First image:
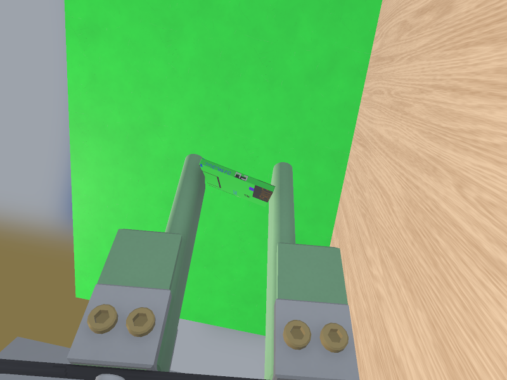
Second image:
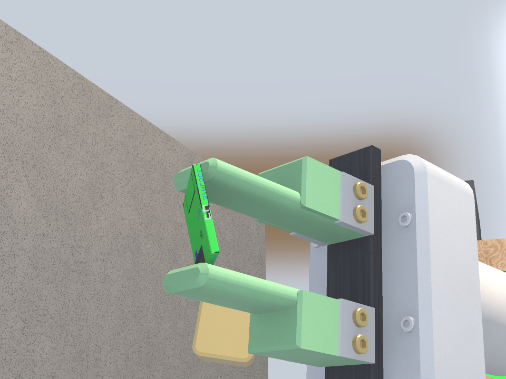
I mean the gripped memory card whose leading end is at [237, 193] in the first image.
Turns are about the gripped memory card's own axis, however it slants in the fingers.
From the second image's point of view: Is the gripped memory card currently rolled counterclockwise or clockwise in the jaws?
Counterclockwise
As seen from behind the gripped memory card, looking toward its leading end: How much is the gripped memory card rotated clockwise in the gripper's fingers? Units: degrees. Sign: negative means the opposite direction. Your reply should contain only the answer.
16
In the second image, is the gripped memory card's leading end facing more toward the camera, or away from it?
Toward
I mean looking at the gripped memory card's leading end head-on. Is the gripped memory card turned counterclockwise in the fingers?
Yes
